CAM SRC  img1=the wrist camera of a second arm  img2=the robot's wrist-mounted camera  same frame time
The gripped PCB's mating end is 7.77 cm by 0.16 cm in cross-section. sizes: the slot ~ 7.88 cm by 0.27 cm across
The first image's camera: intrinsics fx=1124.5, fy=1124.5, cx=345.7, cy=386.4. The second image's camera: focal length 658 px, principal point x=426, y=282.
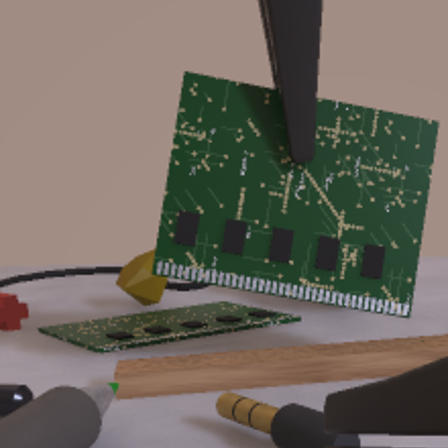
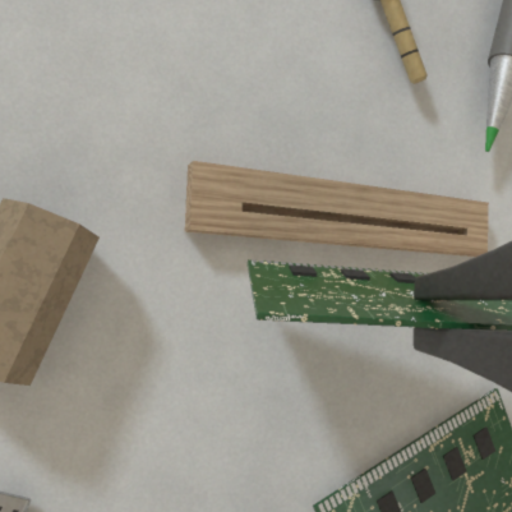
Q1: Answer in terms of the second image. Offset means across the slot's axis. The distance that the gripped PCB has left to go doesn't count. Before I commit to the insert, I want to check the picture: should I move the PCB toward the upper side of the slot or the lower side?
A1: Move it toward the upper side in the picture.

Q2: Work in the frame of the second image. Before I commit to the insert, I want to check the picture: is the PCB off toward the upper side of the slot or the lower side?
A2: It's off toward the lower side in the picture.

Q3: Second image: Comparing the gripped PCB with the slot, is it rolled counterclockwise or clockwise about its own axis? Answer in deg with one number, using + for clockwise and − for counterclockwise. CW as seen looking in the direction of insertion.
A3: 0

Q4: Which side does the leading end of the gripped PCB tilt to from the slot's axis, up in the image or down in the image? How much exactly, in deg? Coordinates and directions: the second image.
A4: 10° up

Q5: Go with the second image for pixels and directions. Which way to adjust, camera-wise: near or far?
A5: Far.

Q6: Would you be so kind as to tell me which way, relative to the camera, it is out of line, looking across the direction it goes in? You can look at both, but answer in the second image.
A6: Toward the camera

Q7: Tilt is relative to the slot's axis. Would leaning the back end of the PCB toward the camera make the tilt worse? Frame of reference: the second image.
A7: Yes

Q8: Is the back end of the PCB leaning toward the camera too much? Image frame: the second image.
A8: Yes
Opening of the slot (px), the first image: x=288, y=352
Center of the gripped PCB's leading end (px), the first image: x=282, y=296
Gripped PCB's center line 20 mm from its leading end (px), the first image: x=292, y=230
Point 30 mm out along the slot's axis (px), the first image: x=281, y=246
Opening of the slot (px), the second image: x=365, y=220
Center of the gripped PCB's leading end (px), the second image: x=382, y=271
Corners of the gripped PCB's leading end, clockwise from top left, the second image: x=253, y=259, x=497, y=277, x=496, y=282, x=253, y=265
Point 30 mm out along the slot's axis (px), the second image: x=414, y=208
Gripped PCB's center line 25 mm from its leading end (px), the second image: x=403, y=289
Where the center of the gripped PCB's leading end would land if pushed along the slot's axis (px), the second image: x=362, y=273
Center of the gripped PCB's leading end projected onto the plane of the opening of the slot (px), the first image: x=285, y=341

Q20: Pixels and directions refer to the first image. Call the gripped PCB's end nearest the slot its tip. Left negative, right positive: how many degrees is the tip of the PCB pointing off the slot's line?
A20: -13°

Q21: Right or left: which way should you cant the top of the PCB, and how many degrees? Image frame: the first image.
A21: Left, 13 degrees
